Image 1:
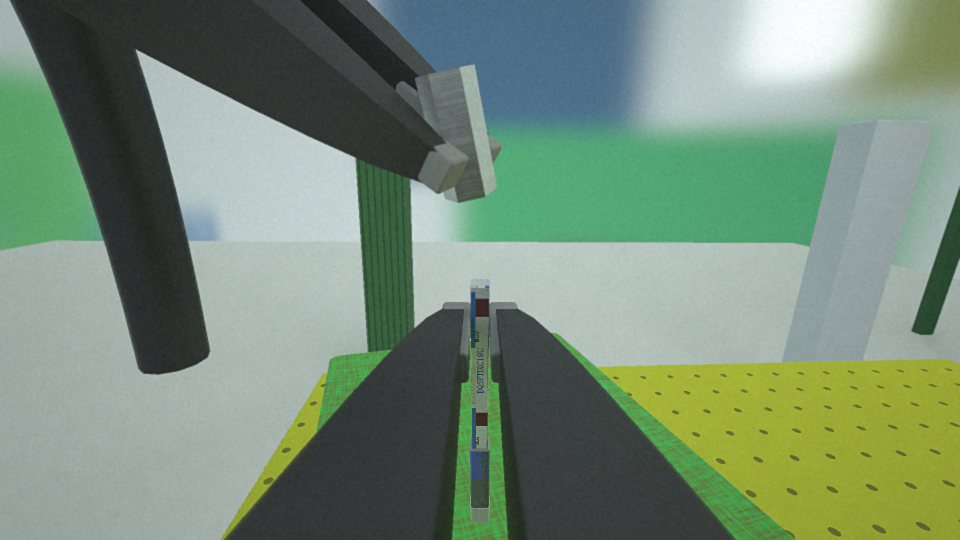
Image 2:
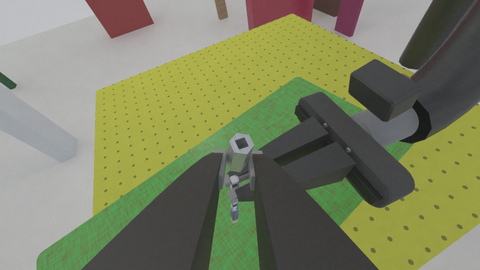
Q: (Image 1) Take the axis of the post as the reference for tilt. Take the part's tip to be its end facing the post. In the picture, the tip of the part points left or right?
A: right
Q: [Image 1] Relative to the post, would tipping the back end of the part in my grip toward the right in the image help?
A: Yes
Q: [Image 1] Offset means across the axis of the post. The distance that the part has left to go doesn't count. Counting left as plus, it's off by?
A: 2.7 mm
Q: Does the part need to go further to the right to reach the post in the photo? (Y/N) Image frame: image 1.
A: Y
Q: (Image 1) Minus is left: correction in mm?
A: 2.7 mm
